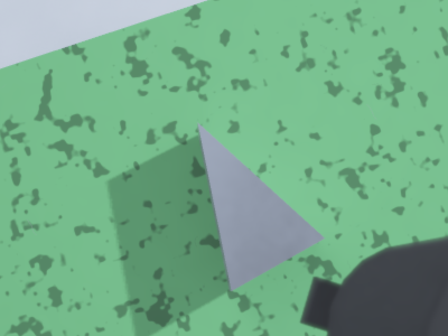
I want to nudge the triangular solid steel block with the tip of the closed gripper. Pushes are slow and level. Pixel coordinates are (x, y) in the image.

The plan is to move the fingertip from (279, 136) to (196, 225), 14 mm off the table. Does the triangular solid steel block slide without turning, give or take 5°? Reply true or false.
false
